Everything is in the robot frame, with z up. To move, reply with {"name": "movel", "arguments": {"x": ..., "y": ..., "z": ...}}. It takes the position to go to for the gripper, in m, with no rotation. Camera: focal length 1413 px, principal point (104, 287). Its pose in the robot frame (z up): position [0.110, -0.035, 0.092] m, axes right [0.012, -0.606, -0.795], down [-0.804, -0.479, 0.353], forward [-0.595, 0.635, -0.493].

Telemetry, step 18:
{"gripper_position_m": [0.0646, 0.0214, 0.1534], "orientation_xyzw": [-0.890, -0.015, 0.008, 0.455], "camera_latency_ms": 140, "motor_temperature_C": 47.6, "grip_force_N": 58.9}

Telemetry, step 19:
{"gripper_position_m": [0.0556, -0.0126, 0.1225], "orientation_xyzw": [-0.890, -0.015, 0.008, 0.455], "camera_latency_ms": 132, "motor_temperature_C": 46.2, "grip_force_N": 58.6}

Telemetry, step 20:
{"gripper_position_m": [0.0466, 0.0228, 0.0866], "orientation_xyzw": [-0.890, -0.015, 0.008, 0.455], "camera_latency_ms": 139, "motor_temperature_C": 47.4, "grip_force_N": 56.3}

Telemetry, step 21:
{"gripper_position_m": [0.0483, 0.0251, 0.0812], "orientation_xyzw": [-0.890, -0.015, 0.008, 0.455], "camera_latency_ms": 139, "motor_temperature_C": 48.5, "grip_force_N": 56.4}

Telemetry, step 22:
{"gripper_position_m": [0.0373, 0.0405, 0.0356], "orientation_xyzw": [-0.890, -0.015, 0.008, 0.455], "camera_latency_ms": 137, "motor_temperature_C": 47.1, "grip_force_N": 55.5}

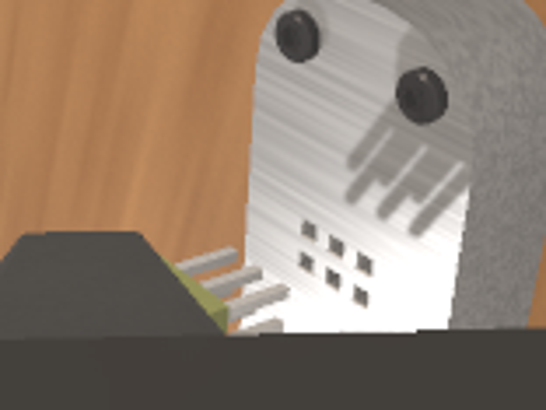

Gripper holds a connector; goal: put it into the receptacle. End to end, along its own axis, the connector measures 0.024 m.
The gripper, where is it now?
[0.0373, 0.0405, 0.0356]
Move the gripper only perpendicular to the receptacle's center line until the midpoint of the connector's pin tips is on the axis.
{"name": "movel", "arguments": {"x": 0.0374, "y": 0.0390, "z": 0.0356}}
